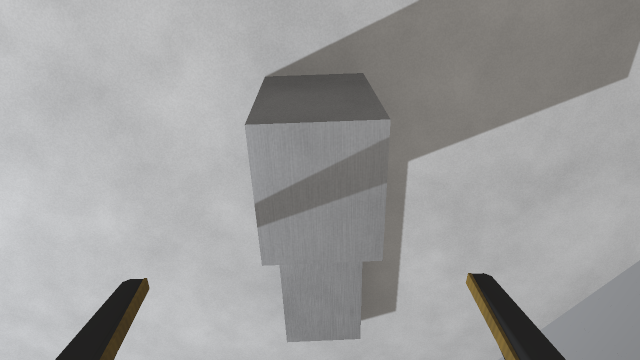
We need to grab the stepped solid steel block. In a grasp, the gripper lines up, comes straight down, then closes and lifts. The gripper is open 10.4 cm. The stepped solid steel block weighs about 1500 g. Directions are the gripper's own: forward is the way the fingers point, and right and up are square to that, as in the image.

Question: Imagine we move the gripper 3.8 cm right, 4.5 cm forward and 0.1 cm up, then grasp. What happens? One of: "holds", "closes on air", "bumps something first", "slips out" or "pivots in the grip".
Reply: bumps something first

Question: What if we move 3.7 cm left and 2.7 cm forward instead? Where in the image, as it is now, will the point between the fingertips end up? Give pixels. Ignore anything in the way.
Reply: (213, 233)

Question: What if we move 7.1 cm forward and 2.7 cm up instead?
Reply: (308, 129)

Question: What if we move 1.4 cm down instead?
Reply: (309, 312)
